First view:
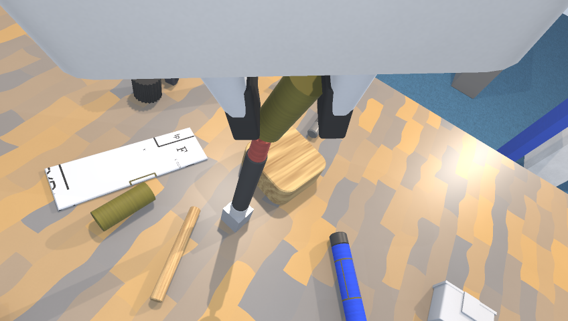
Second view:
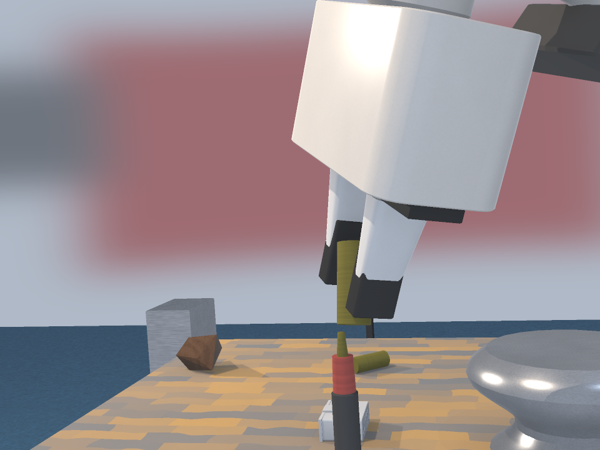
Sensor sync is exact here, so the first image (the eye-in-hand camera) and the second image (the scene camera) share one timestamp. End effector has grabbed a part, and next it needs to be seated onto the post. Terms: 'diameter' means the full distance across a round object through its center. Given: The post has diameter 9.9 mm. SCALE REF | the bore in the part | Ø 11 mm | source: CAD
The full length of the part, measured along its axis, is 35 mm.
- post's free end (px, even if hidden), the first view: (268, 122)
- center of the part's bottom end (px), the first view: (266, 127)
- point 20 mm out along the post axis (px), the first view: (279, 89)
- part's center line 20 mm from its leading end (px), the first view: (287, 102)
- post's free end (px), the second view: (341, 332)
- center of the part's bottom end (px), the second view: (354, 324)
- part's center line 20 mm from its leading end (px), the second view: (353, 277)
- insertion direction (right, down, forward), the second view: [0.06, 1.00, 0.05]
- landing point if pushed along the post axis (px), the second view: (354, 330)
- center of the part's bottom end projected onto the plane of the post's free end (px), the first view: (265, 131)

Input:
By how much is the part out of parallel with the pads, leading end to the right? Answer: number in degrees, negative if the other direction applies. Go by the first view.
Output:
-27

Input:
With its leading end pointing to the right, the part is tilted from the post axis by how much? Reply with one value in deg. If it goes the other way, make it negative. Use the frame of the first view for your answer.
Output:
-13

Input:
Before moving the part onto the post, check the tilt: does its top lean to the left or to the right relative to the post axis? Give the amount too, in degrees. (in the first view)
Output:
13° right

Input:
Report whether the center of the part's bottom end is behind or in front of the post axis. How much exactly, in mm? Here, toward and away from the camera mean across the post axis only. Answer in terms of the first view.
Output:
5.7 mm in front

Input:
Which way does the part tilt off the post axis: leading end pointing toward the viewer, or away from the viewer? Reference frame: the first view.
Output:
away

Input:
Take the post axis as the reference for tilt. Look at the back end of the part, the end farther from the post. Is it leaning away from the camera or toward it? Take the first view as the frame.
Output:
Toward it
